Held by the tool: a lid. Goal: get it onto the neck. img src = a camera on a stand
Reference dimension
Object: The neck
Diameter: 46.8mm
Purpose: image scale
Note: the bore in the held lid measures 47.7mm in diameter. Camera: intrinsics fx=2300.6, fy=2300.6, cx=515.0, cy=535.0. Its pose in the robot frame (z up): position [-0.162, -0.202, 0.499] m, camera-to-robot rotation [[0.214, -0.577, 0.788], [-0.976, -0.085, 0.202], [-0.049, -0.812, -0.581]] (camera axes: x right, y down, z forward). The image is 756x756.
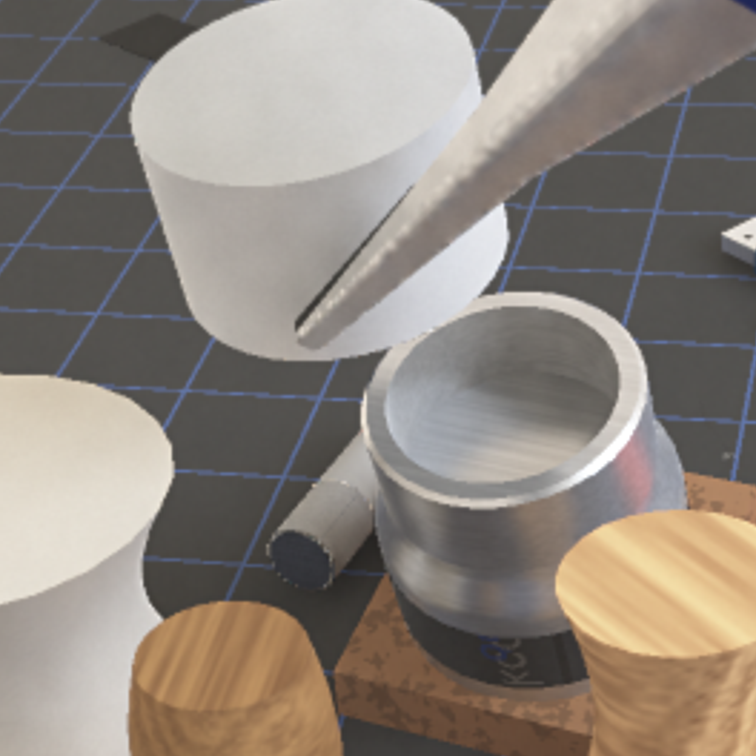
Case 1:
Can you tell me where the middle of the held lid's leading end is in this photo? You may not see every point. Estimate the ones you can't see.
(346, 256)
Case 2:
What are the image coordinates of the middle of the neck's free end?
(502, 391)
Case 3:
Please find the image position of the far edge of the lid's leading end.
(324, 168)
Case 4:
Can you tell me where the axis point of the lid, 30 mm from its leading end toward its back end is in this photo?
(303, 92)
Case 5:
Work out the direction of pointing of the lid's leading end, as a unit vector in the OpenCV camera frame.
[0.16, 0.71, 0.68]
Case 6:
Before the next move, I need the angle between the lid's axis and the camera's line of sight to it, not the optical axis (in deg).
55°
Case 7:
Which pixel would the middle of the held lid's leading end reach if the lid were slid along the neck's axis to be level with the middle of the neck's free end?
(383, 378)
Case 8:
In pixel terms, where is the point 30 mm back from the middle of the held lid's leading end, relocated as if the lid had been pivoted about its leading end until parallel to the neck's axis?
(300, 107)
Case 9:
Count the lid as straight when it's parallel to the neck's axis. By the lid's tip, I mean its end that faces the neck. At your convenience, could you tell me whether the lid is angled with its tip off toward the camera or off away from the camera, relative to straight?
Toward
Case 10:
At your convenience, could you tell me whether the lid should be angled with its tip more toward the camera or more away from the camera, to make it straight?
Away
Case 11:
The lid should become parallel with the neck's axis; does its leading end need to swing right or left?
right
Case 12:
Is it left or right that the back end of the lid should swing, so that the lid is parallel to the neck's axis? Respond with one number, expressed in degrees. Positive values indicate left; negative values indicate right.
2
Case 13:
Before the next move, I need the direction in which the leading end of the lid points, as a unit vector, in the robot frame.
[0.16, -0.08, -0.98]
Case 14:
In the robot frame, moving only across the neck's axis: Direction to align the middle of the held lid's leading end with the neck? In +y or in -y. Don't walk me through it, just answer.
-y
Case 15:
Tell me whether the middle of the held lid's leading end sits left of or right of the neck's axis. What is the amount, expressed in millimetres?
left, 18.0 mm
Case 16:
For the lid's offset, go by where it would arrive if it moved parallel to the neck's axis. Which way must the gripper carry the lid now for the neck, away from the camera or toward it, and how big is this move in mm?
Toward the camera, 9.9 mm.
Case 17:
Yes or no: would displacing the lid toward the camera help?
Yes
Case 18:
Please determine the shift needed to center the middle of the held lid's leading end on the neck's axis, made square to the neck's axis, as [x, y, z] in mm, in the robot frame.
[-2.1, -20.4, 0.6]
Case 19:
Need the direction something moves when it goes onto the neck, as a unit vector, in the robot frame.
[0.28, -0.06, -0.96]
